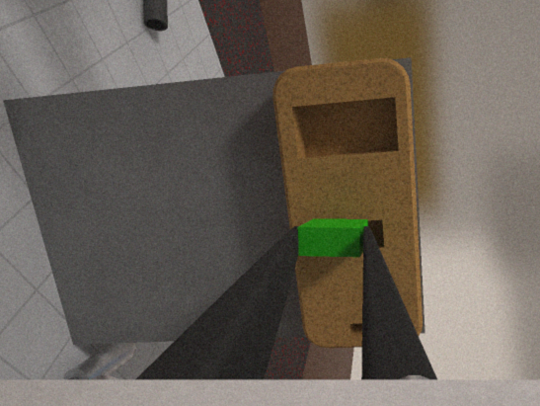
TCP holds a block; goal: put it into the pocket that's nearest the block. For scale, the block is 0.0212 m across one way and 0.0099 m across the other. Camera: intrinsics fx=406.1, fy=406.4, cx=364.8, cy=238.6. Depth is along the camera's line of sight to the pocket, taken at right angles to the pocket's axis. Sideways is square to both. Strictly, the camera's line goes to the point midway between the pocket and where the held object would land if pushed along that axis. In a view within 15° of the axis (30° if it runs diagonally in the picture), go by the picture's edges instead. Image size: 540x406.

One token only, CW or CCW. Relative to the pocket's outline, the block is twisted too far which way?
CW
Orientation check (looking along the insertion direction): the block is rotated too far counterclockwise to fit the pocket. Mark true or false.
False
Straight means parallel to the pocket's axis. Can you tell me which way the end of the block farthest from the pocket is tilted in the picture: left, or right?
Left
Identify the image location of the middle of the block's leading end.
(340, 231)
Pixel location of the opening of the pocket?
(355, 235)
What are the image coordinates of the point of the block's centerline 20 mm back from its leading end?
(329, 241)
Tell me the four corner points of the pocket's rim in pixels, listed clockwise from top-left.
(325, 223), (382, 219), (384, 247), (328, 250)
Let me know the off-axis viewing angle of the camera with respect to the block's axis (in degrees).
14.7°
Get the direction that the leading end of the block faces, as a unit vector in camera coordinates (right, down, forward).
[0.13, -0.18, 0.97]
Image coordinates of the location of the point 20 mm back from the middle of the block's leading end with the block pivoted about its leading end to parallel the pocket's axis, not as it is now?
(331, 245)
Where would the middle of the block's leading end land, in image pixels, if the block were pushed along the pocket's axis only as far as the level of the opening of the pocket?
(341, 230)
